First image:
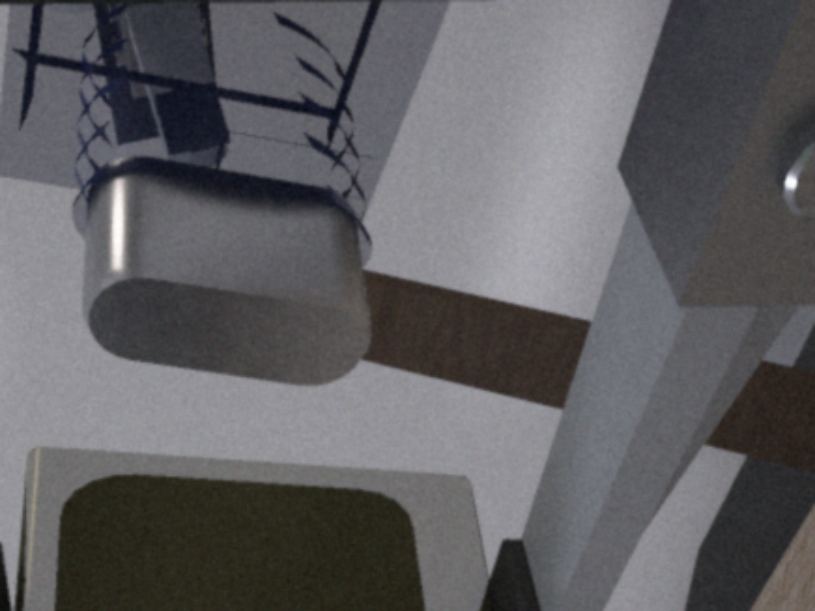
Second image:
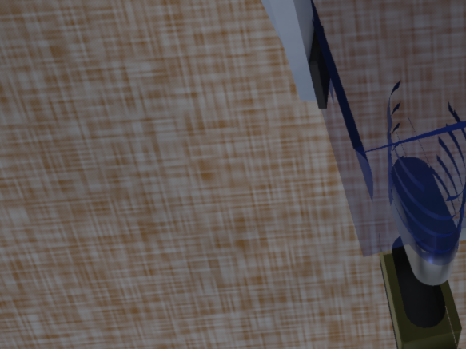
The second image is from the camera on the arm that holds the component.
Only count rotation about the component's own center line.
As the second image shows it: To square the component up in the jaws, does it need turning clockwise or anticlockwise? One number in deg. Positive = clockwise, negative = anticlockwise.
18.6
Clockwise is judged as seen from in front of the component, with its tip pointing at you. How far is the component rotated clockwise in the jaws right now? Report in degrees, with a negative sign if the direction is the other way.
18.6
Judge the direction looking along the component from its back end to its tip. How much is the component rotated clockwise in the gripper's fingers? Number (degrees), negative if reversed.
-18.6
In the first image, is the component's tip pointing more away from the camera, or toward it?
Toward
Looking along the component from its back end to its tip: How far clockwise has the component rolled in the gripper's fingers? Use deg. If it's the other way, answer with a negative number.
-18.6
